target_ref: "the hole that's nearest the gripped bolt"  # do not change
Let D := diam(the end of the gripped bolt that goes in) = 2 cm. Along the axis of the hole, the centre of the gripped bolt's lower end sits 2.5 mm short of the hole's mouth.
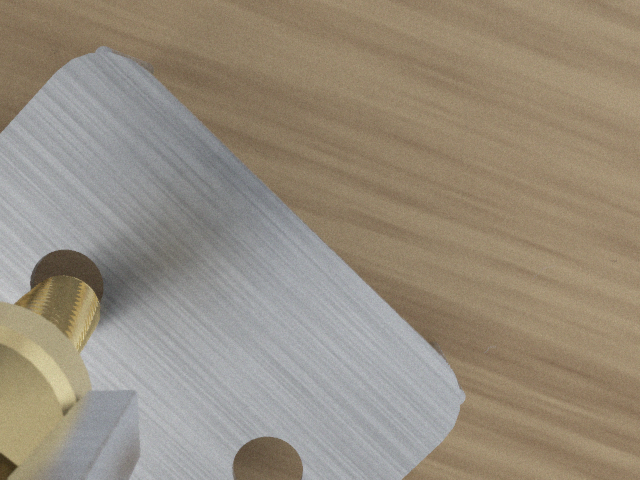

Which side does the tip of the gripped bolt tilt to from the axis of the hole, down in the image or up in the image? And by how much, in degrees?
0°
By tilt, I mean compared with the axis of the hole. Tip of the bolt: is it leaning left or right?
Left.
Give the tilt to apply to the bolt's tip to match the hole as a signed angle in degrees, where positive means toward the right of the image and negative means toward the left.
+8°
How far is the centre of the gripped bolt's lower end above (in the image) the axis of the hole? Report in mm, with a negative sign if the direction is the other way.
-6
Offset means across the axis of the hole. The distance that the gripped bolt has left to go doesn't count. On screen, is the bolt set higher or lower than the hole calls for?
lower
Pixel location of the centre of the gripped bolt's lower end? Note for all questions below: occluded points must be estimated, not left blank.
(64, 309)
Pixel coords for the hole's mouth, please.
(66, 285)
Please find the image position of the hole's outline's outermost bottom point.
(68, 321)
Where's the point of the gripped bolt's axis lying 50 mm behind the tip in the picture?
(14, 367)
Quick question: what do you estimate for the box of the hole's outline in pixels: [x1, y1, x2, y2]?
[30, 249, 103, 321]
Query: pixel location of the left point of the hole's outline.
(30, 285)
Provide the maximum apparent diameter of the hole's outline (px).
75 px
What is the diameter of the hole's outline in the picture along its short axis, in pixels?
70 px
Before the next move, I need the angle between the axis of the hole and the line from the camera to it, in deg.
23°
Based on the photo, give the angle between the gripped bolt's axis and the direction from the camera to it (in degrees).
18°
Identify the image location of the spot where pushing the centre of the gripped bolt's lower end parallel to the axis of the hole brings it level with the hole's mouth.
(67, 307)
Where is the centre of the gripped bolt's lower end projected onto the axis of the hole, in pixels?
(63, 287)
